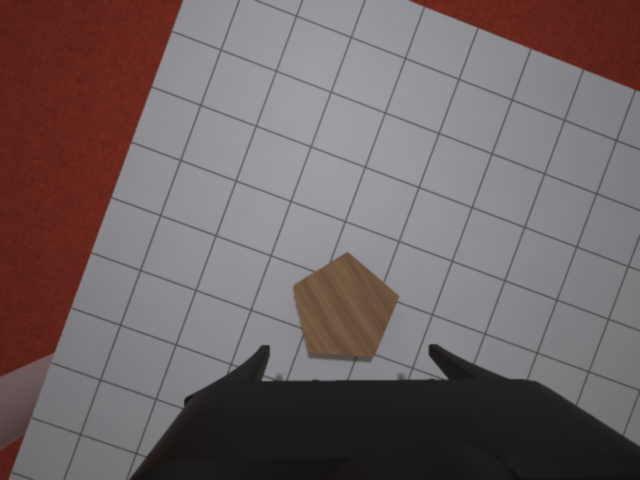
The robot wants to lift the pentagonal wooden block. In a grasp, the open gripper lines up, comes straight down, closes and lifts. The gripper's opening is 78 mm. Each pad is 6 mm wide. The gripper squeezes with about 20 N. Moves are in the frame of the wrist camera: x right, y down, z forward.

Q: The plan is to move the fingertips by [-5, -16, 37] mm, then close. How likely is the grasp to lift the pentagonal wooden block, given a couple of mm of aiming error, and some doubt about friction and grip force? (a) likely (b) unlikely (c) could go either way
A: b

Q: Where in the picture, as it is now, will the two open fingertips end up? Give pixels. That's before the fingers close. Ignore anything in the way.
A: [273, 301] and [397, 301]

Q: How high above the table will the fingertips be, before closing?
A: 24 mm

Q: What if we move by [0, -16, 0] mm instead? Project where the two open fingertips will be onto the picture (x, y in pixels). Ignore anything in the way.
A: [269, 317] and [428, 316]
